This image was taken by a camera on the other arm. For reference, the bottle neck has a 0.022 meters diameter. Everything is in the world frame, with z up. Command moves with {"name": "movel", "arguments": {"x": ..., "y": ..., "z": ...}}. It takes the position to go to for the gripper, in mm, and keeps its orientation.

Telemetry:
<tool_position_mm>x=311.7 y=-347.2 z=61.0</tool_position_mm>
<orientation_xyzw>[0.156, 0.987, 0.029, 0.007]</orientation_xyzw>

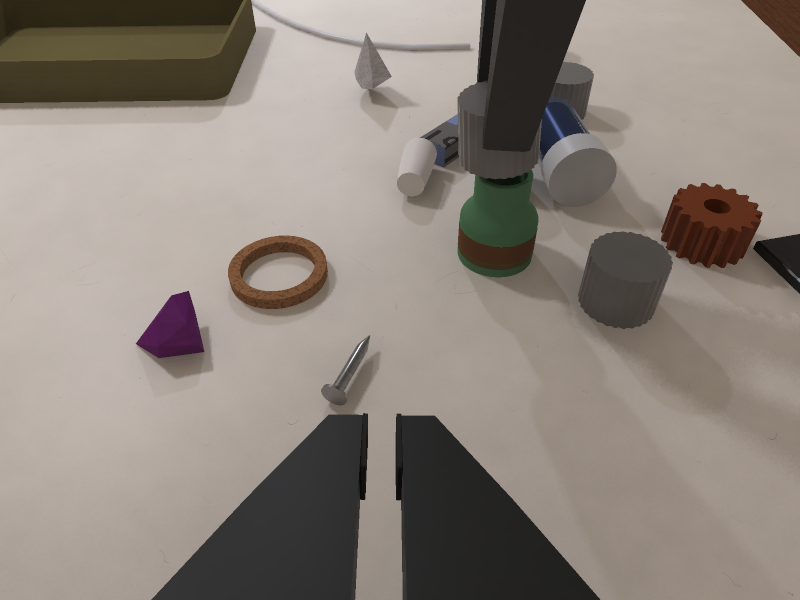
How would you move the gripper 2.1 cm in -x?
{"name": "movel", "arguments": {"x": 290.7, "y": -347.2, "z": 61.0}}
